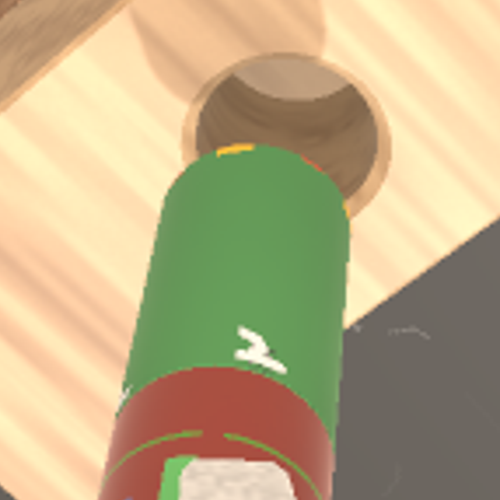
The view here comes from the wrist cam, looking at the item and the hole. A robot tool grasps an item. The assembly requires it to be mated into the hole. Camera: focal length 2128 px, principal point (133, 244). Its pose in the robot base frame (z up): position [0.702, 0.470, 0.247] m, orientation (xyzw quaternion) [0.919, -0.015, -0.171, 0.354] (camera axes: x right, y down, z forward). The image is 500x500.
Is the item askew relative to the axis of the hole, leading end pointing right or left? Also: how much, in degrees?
right, 1 degree
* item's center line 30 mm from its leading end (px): (227, 413)
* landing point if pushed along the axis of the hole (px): (264, 145)

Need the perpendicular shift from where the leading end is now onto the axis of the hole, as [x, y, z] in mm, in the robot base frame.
[2.1, -0.4, -0.4]
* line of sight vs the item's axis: 32 degrees
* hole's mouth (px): (285, 147)
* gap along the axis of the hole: 16 mm
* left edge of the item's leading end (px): (160, 215)
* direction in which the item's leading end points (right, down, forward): [0.13, -0.53, 0.84]
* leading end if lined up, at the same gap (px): (278, 228)
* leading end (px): (255, 225)

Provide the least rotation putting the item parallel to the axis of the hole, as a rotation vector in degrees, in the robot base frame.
[-1, 1, 0]

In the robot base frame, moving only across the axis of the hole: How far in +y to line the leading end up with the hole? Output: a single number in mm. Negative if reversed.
0
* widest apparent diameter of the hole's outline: 183 px
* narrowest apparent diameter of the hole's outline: 160 px
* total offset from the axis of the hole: 2 mm
